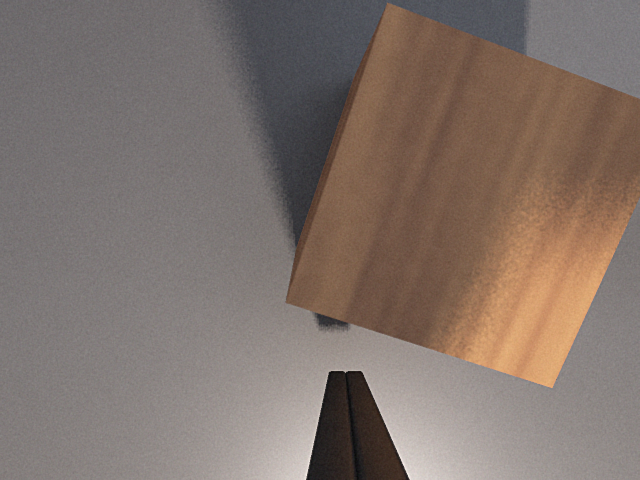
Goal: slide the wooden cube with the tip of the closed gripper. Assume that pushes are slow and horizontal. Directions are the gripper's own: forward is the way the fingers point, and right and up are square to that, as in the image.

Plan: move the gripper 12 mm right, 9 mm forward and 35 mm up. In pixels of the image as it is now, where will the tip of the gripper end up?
(390, 261)

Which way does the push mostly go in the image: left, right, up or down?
up

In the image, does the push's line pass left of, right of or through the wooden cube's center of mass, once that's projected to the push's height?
Through it

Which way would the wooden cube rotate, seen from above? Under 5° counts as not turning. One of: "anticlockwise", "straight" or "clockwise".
straight
